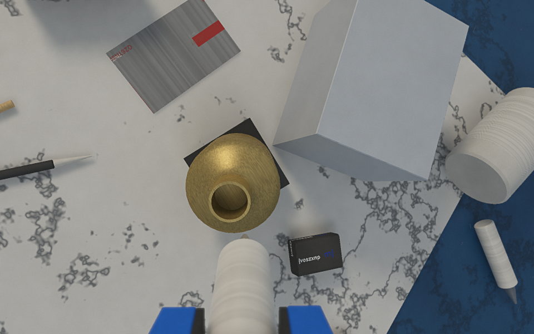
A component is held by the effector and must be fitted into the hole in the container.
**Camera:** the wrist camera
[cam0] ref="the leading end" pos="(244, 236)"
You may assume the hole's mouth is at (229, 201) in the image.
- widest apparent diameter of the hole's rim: 37 px
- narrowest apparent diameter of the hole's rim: 35 px
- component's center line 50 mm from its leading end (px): (242, 310)
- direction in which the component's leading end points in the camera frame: [-0.04, -0.24, 0.97]
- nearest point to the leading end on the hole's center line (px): (221, 235)
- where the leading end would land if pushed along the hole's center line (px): (246, 203)
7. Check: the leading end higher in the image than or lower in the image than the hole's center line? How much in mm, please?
lower, 1 mm
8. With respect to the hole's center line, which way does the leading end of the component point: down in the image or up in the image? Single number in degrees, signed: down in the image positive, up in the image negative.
-6
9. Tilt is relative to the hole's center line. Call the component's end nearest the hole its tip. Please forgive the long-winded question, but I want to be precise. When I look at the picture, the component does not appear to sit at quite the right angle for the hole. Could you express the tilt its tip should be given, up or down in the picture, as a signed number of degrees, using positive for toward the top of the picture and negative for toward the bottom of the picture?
-6°
